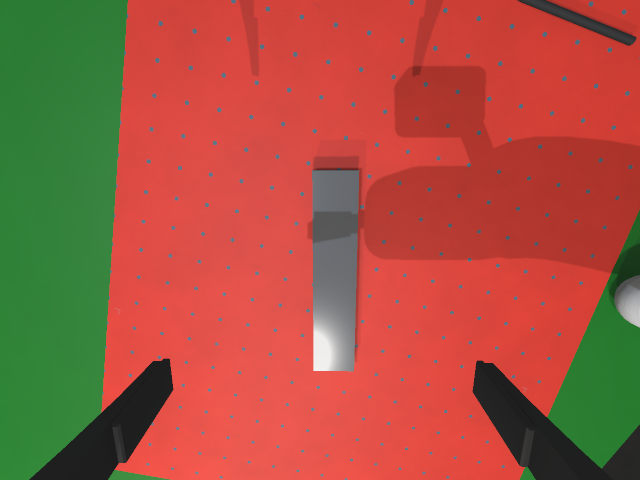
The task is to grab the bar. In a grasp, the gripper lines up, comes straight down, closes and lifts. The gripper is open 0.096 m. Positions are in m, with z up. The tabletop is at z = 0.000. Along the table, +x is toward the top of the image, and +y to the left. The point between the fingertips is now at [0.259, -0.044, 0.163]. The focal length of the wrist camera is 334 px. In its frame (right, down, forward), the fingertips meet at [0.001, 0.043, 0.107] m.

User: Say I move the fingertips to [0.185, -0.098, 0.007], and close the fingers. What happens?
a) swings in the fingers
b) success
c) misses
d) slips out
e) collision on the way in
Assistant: e

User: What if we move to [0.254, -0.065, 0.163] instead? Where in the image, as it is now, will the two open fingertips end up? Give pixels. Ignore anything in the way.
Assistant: [238, 387] and [537, 389]

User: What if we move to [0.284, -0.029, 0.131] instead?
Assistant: [164, 267] and [407, 268]

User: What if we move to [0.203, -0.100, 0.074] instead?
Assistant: [335, 362] and [491, 363]

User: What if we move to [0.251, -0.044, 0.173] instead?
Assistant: [161, 415] and [484, 418]

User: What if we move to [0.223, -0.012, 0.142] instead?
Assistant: [126, 418] and [362, 420]

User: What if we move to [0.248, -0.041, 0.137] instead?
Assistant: [196, 357] and [434, 358]
